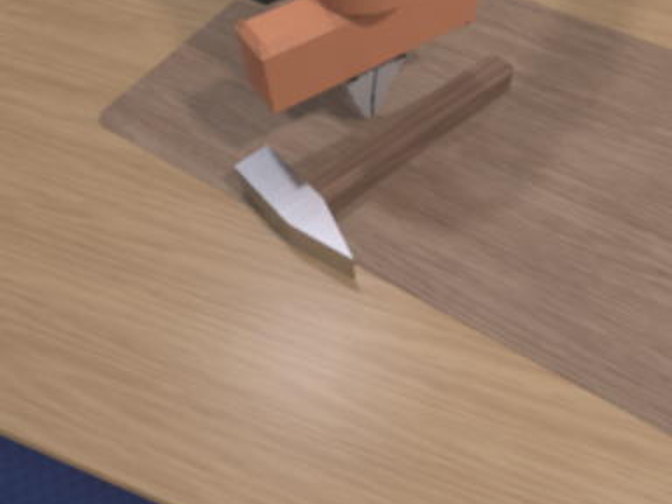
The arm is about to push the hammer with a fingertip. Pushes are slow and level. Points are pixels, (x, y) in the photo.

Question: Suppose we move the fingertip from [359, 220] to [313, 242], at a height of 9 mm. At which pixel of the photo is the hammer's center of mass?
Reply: [306, 197]

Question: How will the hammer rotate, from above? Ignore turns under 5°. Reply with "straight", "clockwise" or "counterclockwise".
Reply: clockwise
